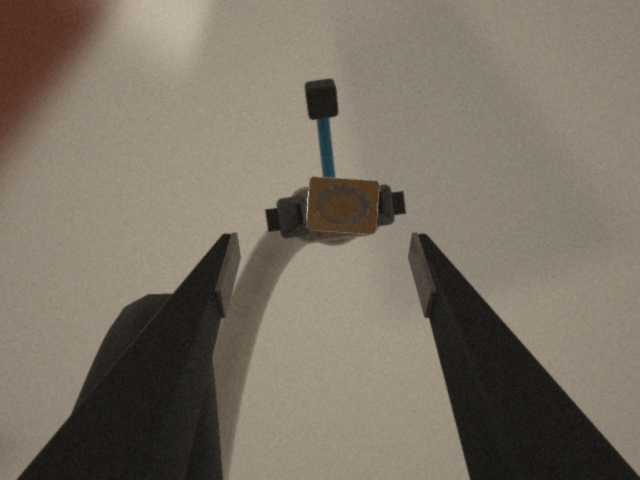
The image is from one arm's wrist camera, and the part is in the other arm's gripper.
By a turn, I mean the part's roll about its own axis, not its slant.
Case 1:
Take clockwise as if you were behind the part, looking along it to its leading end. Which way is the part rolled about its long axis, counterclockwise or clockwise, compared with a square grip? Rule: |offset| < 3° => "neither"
Counterclockwise
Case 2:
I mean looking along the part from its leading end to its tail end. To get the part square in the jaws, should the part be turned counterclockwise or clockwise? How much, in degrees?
Counterclockwise, 11°
